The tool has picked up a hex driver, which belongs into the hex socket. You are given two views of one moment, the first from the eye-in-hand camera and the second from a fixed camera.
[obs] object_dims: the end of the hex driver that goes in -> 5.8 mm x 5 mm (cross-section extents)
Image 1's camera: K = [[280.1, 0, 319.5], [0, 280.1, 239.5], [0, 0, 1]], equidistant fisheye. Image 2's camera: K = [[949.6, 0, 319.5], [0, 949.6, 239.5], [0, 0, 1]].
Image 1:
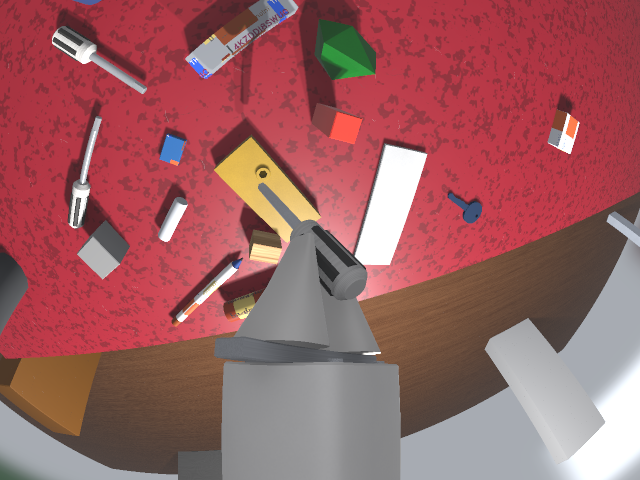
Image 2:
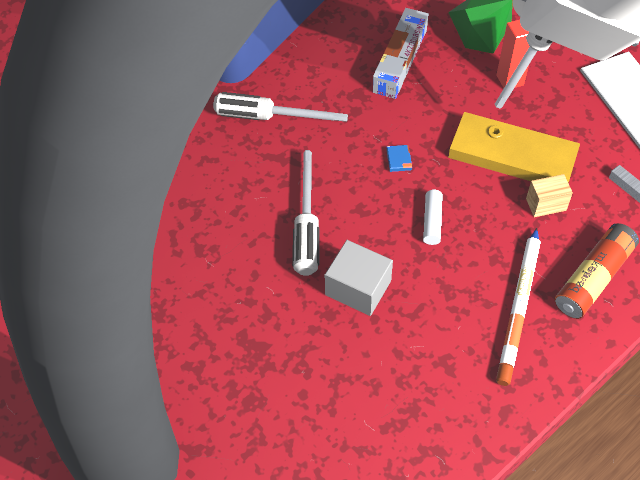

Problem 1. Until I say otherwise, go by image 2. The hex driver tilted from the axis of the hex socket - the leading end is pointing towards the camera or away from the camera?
towards
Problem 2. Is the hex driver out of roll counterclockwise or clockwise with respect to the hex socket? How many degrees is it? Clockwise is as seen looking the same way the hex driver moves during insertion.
Unclear from this view: somewhere between 18° clockwise and 12° counterclockwise. I'd look again from closer, or from another side.
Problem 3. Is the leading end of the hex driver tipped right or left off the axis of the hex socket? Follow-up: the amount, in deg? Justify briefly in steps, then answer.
Leading end at (498, 105)
50 mm back along its center line: (531, 51)
If it were straight, that would be at (508, 55)
The difference has a component of 21.6 px right
At about 1.57 px/mm, that's 21.6 / 1.57 = 13.8 mm
Its back end leans asin(13.8 / 50) = 16° that way, so its leading end points left
=> 16° left
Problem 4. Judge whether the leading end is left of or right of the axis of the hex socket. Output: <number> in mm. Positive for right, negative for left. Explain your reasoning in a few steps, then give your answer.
Leading end at (498, 105), hex socket at (495, 131)
Gap along the axis ≈ 27.1 mm
Pushed straight in, it lands at (492, 130)
Its miss has a component of 2.9 px left
Scale that way ≈ 1.42 px/mm
Offset = 2.9 / 1.42 = 2.0 mm
=> -2.0
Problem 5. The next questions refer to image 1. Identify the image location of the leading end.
(261, 186)
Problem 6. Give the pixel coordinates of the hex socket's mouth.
(263, 174)
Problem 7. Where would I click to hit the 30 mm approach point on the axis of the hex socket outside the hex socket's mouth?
(264, 189)
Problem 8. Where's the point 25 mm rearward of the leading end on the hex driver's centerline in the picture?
(277, 203)
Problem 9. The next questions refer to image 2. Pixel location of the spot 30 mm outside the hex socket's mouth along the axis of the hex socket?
(501, 103)
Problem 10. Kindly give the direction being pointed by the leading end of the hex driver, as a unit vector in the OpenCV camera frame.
[-0.29, 0.60, 0.74]
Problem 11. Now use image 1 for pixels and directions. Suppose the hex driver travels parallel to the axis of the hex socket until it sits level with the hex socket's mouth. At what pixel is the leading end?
(260, 172)
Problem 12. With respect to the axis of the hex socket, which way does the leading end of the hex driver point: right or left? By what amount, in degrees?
19° left
